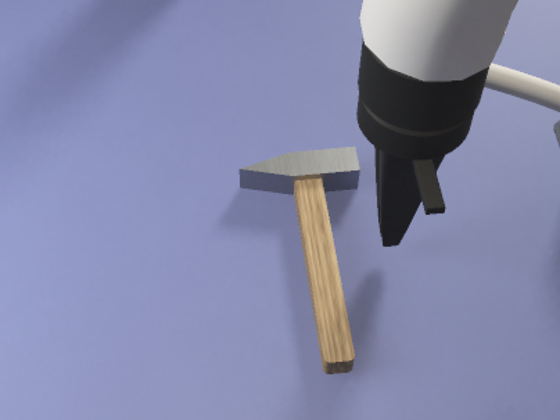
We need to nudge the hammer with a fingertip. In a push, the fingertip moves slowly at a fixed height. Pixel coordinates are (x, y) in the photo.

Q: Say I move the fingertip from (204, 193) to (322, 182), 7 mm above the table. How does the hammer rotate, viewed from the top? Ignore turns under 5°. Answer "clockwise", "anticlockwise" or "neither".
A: neither
